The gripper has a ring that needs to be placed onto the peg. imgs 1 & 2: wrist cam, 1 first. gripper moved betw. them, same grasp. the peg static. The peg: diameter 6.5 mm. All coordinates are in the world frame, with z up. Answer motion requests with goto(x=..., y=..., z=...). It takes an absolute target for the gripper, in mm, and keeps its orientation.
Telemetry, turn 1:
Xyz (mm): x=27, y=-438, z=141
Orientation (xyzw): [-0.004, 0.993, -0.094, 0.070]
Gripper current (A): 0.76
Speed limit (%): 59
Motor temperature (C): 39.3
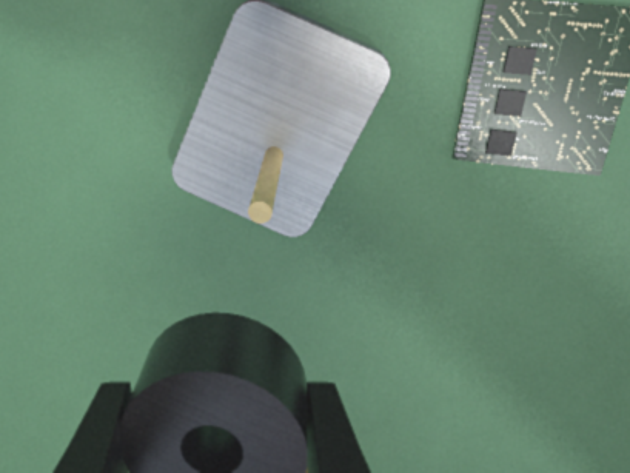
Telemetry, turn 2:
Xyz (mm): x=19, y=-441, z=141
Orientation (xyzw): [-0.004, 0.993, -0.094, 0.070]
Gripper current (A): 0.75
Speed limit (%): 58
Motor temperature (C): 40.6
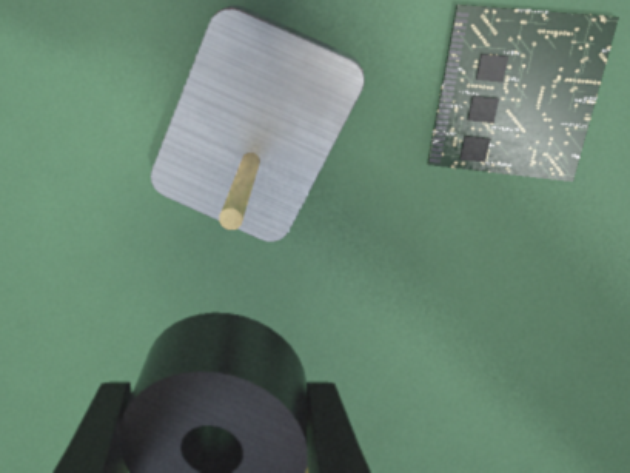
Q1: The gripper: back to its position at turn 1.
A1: goto(x=27, y=-438, z=141)
